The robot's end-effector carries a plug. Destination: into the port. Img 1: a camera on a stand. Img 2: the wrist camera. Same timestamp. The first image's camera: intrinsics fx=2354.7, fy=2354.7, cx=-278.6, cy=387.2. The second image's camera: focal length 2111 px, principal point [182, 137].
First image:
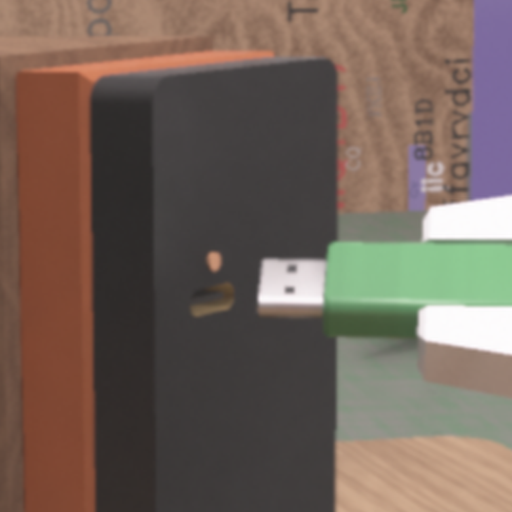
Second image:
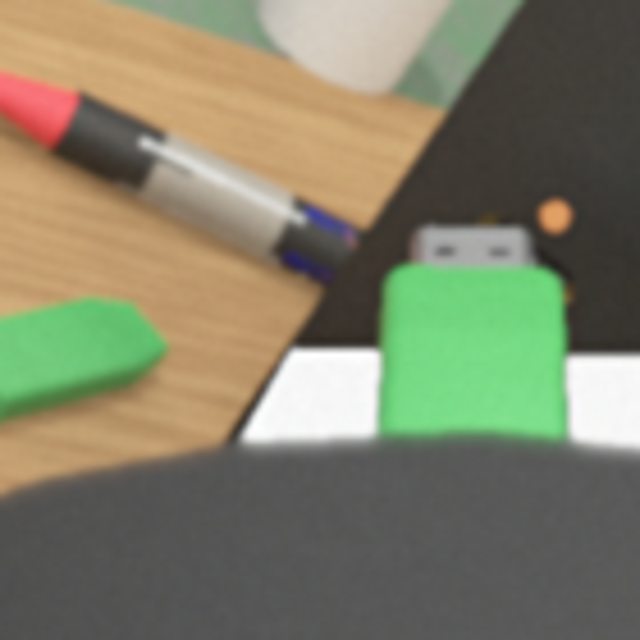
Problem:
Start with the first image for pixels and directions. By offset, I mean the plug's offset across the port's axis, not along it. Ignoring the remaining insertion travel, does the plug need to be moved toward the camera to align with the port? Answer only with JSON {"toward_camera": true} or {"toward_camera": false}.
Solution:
{"toward_camera": false}
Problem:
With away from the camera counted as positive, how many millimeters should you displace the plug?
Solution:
2.8 mm
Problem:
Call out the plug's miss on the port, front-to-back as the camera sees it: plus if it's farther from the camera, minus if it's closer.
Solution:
-2.8 mm
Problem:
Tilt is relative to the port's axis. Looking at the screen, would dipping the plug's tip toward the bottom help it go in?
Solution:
No
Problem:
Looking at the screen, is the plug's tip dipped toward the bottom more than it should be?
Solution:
Yes
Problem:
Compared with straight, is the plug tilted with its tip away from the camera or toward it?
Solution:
It's tilted with its tip toward the camera.
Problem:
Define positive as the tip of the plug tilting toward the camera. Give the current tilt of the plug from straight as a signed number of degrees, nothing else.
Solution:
27.9
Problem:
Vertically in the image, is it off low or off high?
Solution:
High
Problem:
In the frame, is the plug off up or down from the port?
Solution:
up
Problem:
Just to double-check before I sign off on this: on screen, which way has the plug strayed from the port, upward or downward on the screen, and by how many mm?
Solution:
Upward, 1.7 mm
